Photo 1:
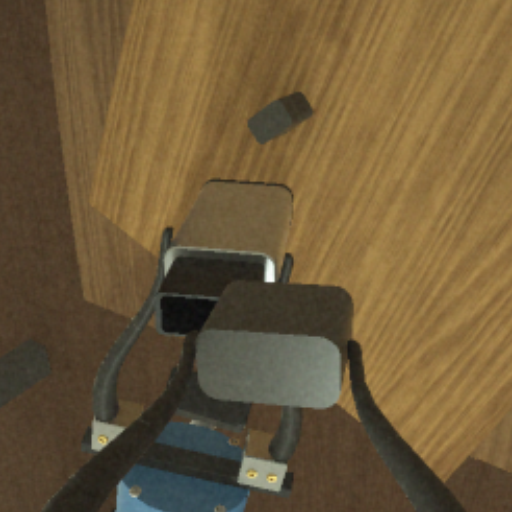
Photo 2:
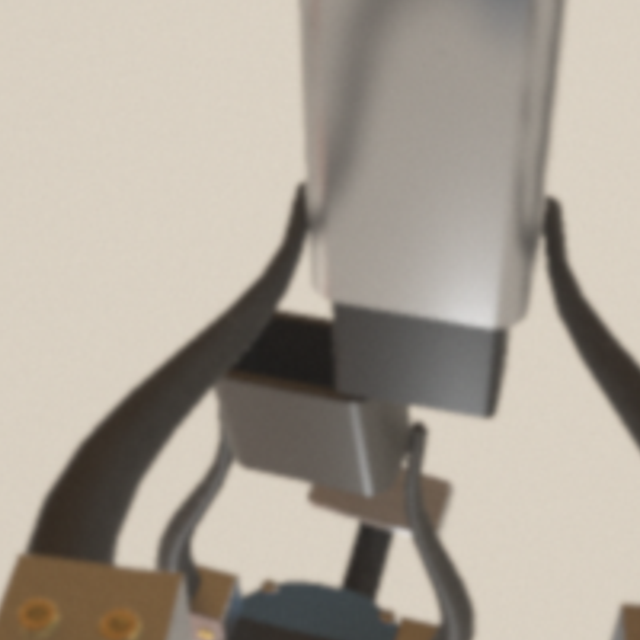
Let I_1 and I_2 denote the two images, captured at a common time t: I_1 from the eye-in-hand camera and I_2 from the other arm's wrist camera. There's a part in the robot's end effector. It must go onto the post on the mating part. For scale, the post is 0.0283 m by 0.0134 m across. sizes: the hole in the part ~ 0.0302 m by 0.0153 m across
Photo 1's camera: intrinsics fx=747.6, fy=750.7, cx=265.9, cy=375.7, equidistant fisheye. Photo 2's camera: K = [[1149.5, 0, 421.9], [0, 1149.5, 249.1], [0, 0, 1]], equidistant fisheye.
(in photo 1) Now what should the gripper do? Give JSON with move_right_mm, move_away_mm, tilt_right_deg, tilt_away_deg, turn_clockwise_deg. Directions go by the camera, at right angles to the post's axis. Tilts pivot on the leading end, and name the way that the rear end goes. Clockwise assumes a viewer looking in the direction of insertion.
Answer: {"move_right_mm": -21.7, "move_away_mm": 10.5, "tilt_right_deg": 6, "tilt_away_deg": -1, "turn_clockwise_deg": 5}
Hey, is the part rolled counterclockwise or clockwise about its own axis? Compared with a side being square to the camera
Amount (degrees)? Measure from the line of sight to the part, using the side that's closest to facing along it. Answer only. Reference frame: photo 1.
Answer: Counterclockwise, 21 degrees
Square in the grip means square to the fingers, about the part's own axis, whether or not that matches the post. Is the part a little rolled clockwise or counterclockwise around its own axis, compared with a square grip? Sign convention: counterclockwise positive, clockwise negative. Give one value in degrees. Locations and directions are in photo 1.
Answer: 5
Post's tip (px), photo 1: (204, 317)
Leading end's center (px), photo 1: (288, 316)
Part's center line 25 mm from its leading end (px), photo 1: (268, 365)
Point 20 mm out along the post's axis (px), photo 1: (190, 355)
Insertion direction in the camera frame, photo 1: [0.11, -0.55, 0.83]
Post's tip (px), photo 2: (421, 377)
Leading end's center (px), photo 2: (302, 351)
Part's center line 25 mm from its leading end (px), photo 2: (321, 439)
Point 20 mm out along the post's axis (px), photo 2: (418, 449)
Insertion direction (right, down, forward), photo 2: [0.03, -0.75, -0.66]
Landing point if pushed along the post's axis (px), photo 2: (301, 331)
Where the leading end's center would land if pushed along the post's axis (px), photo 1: (289, 306)
